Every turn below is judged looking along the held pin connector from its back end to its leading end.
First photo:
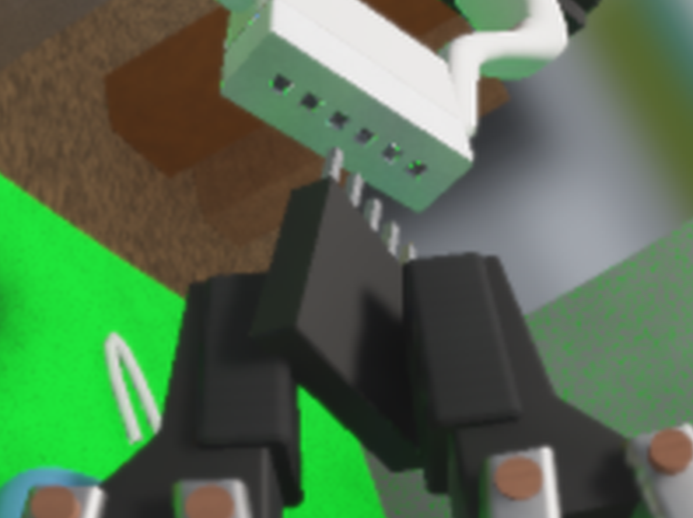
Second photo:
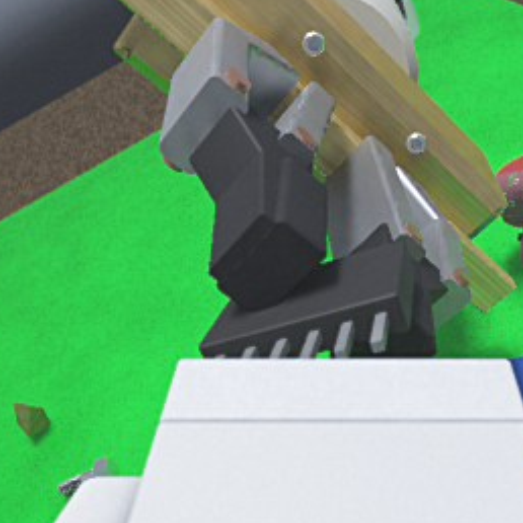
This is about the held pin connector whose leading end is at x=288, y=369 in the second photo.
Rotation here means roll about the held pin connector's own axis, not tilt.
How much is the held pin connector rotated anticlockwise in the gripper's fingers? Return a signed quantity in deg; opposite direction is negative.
28
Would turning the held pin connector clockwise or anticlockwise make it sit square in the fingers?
clockwise
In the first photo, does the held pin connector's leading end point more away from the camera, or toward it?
away
